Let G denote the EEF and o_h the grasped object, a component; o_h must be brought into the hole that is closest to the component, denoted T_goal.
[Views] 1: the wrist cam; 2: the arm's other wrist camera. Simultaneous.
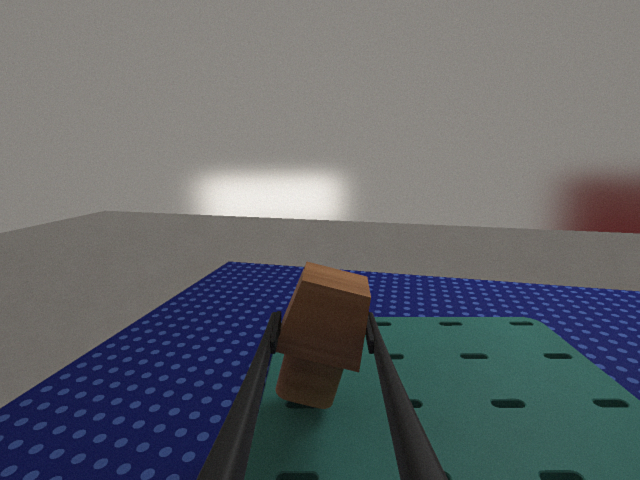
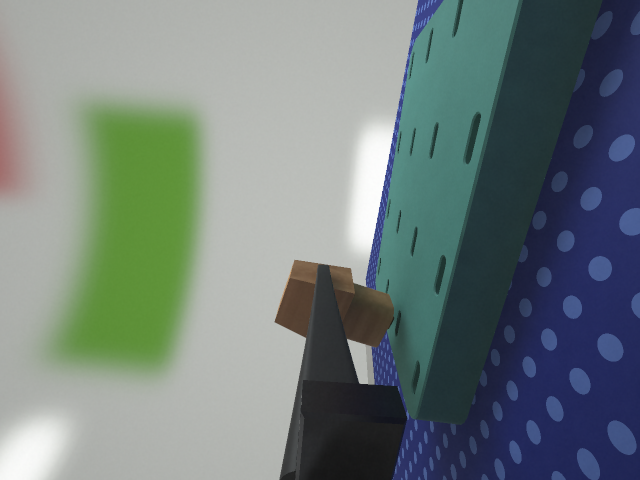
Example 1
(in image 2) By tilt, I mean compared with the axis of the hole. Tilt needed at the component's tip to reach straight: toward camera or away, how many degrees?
Toward, 10°
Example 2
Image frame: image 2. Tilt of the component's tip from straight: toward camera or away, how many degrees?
Away, 10°
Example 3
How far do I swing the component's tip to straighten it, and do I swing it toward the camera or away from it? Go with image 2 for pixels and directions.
10°, toward the camera
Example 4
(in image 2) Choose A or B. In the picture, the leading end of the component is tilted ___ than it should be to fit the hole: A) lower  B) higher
A
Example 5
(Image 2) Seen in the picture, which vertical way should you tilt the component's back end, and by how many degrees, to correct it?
Down, 10°
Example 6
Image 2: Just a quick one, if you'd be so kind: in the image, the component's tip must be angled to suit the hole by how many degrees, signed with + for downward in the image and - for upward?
-10°
